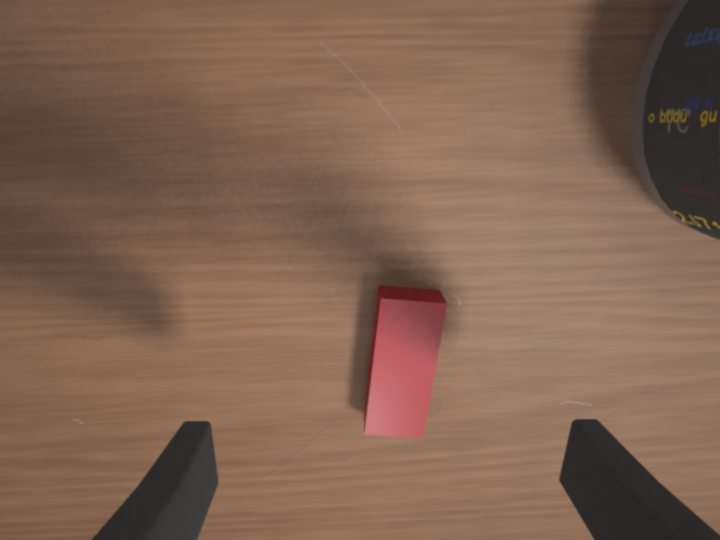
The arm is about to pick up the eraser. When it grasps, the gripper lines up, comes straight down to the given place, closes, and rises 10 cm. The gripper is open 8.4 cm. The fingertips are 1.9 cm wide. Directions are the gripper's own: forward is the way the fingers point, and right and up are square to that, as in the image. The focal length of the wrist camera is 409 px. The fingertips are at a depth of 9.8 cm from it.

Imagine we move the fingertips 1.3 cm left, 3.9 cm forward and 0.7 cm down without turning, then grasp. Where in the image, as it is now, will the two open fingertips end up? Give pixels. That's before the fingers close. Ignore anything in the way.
[213, 382] and [465, 381]

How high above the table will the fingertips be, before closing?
0.6 cm

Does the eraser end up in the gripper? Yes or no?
Yes

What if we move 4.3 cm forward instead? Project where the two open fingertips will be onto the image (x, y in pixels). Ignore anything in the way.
[255, 356] and [502, 356]

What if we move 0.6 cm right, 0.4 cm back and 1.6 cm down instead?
[243, 520] and [586, 516]
